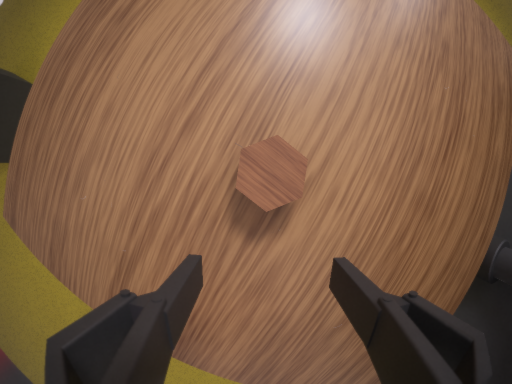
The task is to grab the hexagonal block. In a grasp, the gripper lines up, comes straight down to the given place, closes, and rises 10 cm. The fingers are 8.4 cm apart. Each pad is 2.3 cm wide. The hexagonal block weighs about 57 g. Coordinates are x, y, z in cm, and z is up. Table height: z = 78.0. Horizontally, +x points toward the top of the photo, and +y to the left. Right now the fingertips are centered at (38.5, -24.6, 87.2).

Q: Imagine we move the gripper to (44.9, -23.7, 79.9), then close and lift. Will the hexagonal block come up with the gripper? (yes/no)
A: no

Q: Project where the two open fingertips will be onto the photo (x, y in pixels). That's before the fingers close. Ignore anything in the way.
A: (208, 170) and (299, 173)
